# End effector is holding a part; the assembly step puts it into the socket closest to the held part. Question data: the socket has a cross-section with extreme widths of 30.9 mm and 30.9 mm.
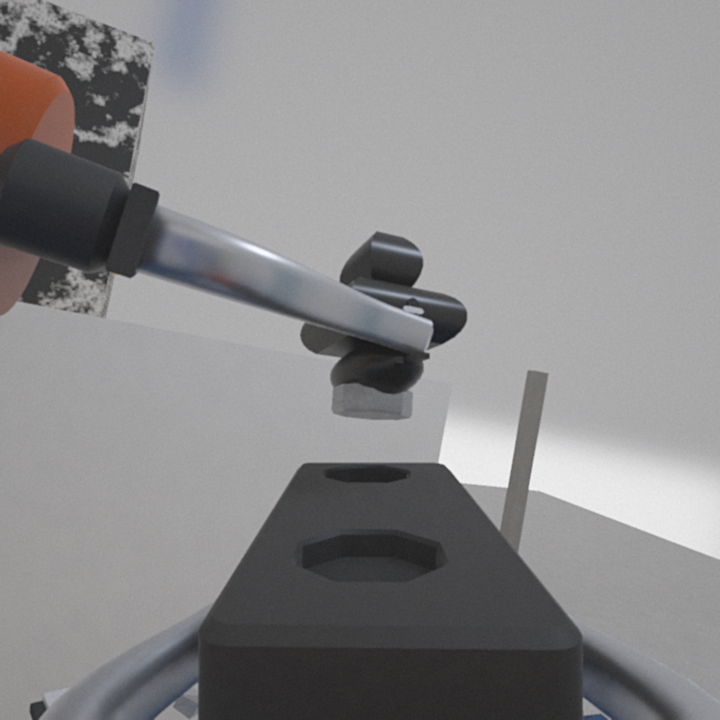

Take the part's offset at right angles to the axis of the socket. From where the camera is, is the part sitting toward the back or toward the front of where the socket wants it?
front

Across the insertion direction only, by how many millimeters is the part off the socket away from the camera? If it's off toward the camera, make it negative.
-5.3 mm

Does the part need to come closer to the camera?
No.

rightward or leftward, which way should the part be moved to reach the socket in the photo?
leftward

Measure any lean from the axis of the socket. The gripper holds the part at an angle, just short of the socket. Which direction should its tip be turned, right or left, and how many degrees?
Right, 3 degrees

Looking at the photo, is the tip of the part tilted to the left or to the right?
To the left.

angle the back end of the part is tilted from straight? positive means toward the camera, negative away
-12°

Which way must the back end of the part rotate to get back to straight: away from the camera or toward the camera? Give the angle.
Toward the camera, 12°
